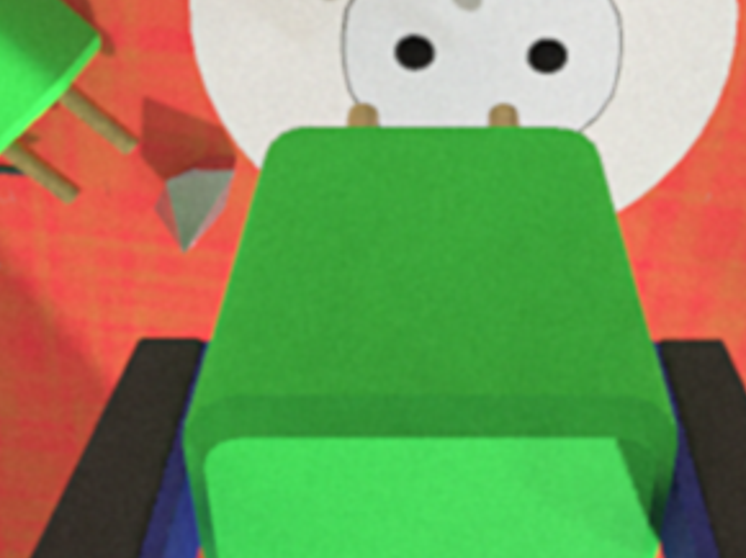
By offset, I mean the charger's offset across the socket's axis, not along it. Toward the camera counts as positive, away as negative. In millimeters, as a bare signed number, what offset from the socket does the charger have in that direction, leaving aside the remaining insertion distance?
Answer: -4.7
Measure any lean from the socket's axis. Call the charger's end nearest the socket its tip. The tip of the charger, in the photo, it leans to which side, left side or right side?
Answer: left
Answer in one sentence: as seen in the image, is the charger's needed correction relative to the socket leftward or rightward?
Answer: Its needed correction is rightward.
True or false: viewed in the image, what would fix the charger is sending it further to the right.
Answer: True
